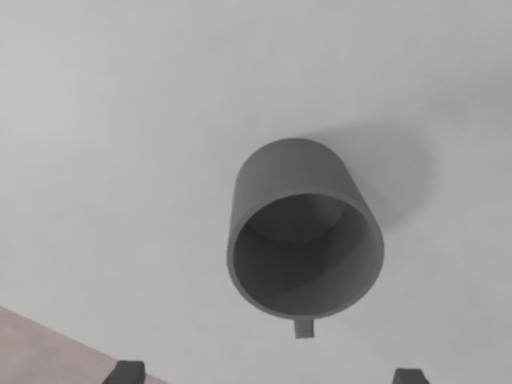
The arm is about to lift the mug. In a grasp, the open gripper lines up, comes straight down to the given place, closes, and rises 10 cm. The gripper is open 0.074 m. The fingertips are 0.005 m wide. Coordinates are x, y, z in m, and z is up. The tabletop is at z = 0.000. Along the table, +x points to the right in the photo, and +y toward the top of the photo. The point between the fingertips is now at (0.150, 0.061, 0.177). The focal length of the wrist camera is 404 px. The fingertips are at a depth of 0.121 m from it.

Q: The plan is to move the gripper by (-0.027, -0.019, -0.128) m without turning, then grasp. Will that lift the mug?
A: Yes

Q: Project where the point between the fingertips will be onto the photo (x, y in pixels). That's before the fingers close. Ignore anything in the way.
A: (217, 222)
